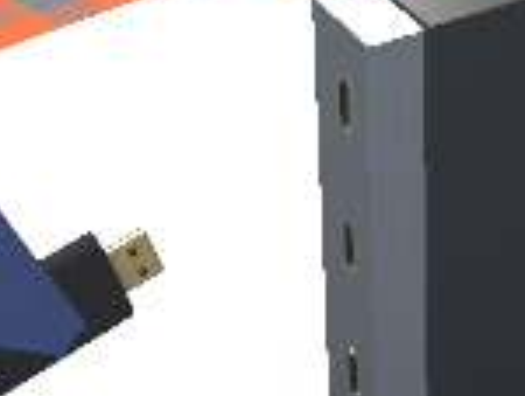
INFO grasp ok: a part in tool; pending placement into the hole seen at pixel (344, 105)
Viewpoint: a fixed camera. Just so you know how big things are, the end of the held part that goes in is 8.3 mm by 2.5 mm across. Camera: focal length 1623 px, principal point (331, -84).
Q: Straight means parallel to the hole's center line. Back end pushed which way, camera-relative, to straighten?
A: Toward the camera.
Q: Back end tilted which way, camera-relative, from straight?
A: Away from the camera.
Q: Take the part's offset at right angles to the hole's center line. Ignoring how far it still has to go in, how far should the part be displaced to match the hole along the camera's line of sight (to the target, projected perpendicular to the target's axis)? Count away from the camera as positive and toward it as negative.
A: -8 mm
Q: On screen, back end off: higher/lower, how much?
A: Lower, 12°
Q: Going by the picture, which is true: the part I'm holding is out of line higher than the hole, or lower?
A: lower
